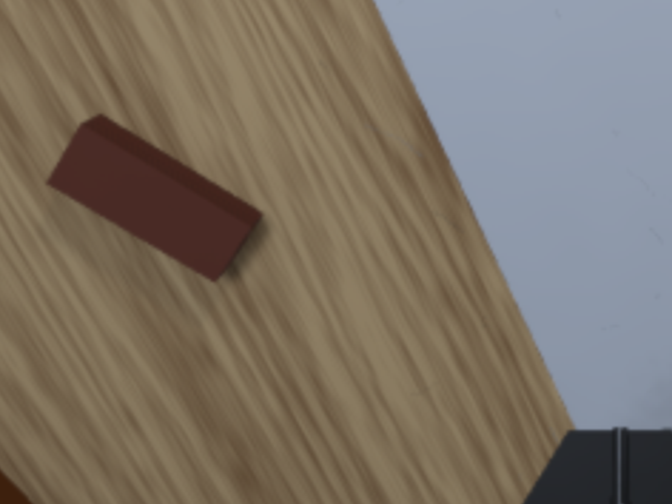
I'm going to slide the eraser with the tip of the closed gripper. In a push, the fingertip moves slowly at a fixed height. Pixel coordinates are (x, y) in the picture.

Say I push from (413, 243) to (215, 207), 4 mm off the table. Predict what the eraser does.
It slides along with almost no turn.

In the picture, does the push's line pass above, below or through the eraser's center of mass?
Through it

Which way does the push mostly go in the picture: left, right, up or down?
left
